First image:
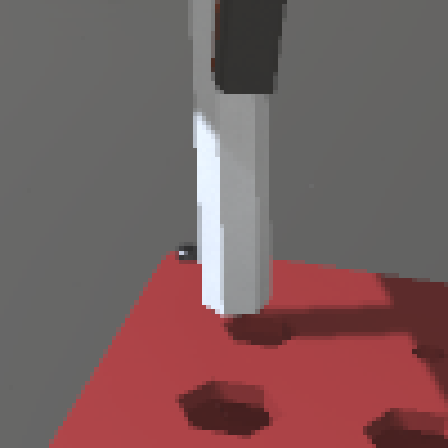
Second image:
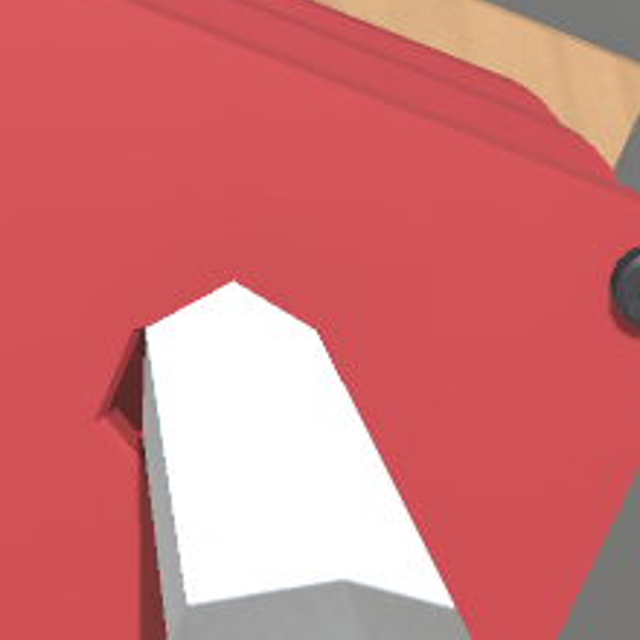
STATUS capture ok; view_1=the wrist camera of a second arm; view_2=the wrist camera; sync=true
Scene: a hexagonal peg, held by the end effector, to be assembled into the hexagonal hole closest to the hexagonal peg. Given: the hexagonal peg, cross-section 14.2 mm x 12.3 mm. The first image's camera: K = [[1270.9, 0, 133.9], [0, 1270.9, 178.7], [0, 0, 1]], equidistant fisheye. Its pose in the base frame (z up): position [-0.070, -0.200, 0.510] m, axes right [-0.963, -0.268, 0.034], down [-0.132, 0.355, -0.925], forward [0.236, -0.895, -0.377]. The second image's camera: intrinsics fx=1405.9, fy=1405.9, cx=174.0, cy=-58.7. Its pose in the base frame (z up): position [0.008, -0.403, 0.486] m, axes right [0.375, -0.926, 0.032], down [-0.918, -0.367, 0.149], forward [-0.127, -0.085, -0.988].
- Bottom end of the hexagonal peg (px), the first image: (236, 302)
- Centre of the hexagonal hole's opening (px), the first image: (260, 328)
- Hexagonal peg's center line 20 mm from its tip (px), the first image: (234, 211)
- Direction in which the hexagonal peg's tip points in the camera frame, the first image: [0.05, 0.94, 0.35]
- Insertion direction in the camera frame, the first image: [-0.03, 0.93, 0.38]
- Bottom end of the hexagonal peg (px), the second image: (228, 376)
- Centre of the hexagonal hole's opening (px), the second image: (198, 407)
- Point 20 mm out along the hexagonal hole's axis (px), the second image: (214, 560)
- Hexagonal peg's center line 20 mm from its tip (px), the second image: (266, 505)
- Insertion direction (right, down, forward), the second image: [-0.03, -0.15, 0.99]
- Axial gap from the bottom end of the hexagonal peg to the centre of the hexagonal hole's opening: 5.3 mm
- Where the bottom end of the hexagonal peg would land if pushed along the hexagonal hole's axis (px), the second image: (223, 344)
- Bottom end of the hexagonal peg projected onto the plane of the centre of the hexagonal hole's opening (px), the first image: (234, 325)
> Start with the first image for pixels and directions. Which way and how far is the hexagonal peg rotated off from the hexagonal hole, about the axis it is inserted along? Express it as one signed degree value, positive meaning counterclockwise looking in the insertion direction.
+20°
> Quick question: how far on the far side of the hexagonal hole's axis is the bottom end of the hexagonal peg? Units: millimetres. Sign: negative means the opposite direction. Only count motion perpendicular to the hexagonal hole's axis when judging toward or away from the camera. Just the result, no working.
0.7
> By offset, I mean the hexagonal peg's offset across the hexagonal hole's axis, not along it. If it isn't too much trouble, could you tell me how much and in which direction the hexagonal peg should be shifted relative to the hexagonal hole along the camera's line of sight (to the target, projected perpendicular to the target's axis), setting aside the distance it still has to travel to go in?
0.7 mm toward the camera
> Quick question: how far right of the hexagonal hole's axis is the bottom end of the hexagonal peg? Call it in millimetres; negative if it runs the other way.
-5.4
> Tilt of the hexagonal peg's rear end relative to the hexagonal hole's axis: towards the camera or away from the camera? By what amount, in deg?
1 deg away
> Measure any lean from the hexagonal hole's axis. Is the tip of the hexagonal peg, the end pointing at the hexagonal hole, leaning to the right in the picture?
Yes
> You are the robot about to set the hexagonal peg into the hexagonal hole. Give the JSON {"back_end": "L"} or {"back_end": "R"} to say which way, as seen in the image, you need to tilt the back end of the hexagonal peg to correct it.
{"back_end": "R"}
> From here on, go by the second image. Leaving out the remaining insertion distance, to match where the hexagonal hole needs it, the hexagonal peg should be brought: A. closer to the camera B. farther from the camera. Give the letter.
B
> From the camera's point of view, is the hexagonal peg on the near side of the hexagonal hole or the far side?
The near side.
